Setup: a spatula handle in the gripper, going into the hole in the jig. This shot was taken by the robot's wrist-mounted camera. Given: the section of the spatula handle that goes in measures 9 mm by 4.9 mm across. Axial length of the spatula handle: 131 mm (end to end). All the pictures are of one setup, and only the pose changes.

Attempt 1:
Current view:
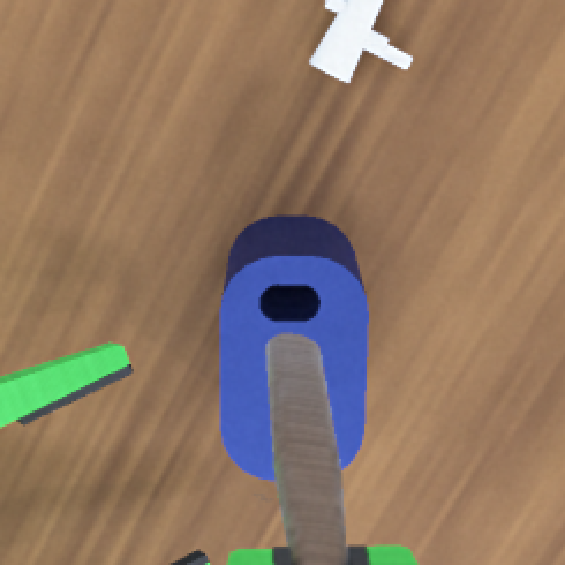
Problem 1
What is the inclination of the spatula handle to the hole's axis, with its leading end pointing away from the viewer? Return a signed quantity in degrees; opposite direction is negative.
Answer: -5
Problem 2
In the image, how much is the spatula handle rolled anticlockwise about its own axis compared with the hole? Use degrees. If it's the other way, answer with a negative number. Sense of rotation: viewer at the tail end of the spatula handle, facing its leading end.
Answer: -9
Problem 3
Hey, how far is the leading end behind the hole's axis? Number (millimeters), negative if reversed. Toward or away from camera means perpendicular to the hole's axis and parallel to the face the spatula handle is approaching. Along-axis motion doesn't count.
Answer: -1.5
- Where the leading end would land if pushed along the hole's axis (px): [290, 295]

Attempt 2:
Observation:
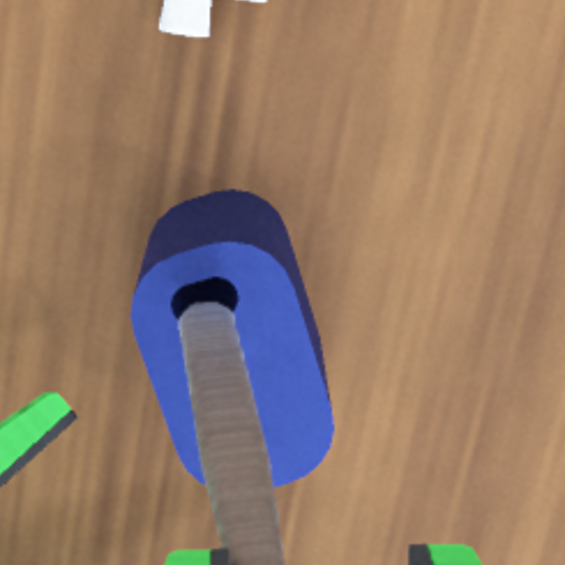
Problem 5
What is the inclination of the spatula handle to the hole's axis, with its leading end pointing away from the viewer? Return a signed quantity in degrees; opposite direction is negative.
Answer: -7
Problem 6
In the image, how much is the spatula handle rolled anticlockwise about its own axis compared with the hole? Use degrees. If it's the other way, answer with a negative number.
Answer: -13
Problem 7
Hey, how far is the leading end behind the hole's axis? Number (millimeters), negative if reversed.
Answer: 0.0
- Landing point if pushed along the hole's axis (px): [205, 301]

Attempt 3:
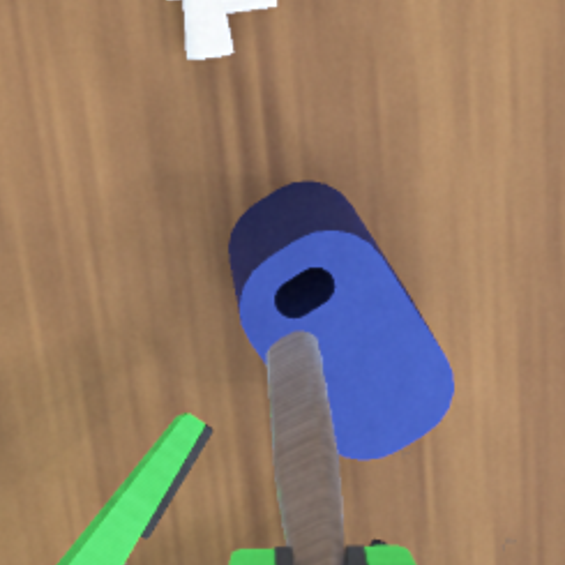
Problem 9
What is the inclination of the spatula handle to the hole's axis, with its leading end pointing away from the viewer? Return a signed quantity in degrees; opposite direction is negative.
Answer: -1
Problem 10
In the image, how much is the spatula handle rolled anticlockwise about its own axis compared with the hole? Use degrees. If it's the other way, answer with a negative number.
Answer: -5
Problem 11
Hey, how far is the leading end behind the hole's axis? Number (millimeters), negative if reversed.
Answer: 1.1
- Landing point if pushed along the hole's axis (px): [281, 306]

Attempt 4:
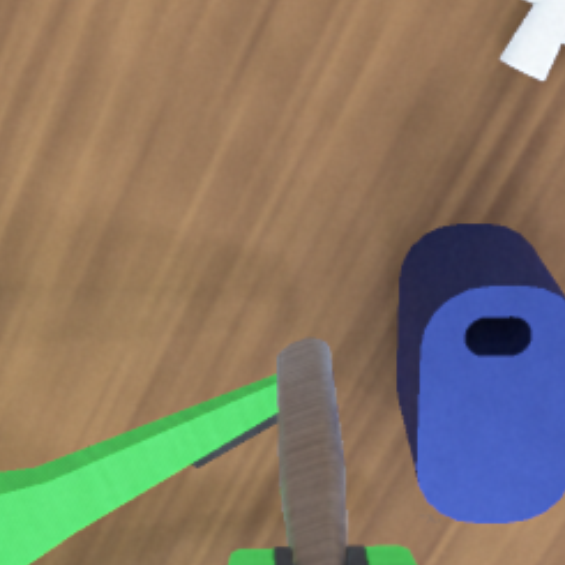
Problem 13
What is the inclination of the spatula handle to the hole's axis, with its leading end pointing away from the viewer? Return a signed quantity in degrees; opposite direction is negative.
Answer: 0
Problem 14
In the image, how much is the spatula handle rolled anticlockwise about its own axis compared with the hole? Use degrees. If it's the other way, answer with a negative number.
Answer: 20
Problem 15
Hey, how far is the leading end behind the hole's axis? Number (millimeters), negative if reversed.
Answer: -10.7
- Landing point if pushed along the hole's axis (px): [301, 330]

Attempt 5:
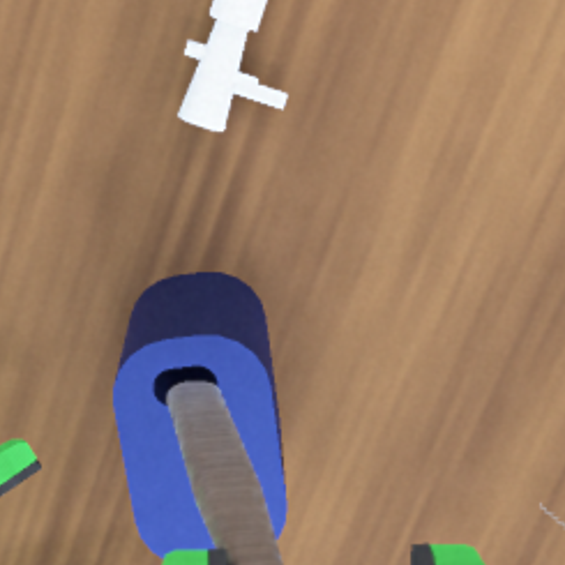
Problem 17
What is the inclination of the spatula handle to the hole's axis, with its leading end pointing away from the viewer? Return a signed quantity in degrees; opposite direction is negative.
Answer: 5
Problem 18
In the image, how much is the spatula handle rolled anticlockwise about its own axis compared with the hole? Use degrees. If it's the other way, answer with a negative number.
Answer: -6
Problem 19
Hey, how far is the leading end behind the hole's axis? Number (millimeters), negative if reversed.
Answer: -3.6
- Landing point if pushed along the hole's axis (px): [193, 368]

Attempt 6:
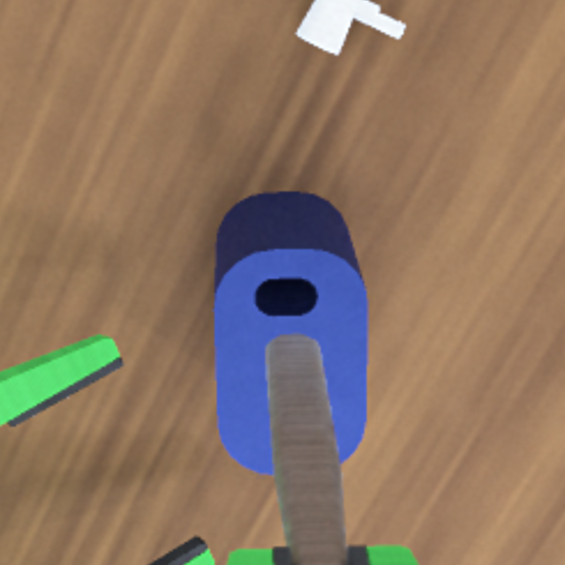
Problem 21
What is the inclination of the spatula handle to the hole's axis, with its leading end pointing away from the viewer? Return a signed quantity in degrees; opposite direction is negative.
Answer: 0
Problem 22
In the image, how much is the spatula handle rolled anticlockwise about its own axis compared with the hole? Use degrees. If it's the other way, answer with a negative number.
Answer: 0
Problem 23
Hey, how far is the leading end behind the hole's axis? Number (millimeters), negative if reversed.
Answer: 0.0
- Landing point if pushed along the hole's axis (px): [286, 297]
